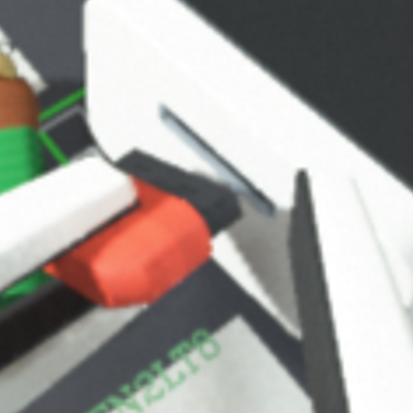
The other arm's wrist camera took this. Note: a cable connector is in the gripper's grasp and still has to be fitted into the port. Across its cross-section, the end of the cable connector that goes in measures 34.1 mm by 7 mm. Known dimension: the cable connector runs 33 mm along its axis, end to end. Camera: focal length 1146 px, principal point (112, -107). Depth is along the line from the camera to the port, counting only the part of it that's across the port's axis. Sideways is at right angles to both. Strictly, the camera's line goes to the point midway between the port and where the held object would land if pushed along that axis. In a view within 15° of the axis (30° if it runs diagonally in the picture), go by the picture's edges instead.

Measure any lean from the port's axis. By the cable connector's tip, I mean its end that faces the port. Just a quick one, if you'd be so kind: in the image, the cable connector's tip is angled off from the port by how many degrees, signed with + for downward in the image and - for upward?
+3°

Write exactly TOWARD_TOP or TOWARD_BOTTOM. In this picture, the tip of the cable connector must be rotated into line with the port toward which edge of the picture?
TOWARD_TOP

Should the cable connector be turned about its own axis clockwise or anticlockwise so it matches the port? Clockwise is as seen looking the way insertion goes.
clockwise

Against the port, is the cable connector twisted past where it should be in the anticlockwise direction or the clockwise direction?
anticlockwise

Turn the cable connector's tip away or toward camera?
toward

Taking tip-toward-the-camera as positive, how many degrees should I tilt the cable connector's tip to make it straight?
4 degrees

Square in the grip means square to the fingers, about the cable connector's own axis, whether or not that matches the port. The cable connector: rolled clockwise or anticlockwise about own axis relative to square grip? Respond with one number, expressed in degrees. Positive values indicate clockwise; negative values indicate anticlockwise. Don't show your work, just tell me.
0

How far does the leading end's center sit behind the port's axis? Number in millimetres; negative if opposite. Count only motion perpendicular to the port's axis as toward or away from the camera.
-3

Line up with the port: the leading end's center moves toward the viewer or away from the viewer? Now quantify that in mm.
away, 3 mm

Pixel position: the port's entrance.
(214, 159)

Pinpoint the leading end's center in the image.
(185, 180)

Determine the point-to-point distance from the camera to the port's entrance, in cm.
25.7 cm

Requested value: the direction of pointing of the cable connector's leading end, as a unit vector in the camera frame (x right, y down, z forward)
[0.75, -0.40, 0.52]

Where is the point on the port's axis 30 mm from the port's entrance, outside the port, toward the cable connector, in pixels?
(112, 245)

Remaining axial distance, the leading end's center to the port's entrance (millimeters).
9 mm

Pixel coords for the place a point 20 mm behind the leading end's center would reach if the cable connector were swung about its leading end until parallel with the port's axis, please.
(115, 238)

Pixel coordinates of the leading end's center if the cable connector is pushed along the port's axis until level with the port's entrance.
(216, 154)

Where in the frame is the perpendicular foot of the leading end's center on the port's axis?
(183, 185)
